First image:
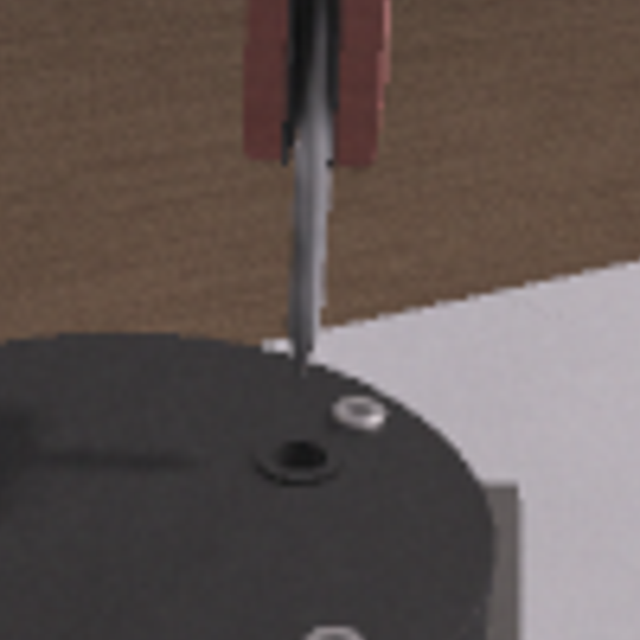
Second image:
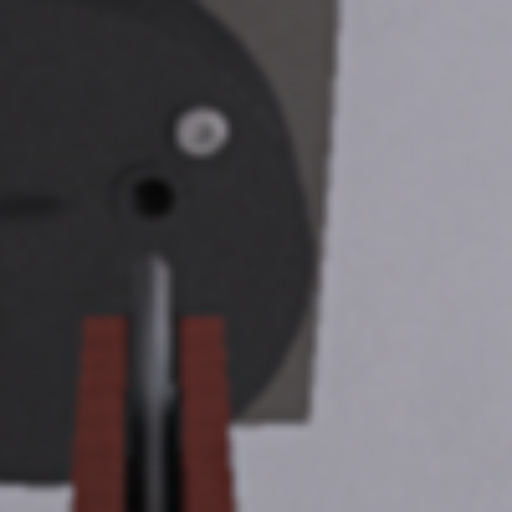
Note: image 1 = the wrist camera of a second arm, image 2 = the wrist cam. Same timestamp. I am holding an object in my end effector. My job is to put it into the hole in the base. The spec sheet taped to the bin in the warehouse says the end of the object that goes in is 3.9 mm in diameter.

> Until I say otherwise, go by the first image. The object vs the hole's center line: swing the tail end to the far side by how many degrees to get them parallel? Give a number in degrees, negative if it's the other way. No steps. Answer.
0

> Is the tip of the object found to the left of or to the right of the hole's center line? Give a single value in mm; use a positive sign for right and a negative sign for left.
-0.3

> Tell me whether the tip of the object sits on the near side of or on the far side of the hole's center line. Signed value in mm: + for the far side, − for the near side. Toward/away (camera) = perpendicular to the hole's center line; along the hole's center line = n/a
-0.7

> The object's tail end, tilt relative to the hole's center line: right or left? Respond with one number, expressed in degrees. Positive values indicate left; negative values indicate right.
-1

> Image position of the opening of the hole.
[299, 456]

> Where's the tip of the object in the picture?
[300, 373]

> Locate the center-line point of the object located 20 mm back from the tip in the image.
[309, 215]

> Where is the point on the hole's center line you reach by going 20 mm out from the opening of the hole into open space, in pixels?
[306, 305]

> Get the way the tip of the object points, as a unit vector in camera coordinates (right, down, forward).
[-0.08, 0.86, 0.50]

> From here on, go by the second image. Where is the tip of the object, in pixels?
[149, 246]

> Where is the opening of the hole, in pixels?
[151, 198]

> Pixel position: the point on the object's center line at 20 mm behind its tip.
[151, 337]

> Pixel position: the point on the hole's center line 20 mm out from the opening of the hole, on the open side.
[151, 277]

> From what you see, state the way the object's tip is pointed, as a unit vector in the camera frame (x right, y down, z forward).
[-0.01, -0.37, 0.93]

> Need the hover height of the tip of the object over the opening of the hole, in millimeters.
11.6 mm

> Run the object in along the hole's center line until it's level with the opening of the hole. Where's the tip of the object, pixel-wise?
[149, 203]

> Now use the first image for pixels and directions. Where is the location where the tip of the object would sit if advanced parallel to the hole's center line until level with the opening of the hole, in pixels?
[296, 459]
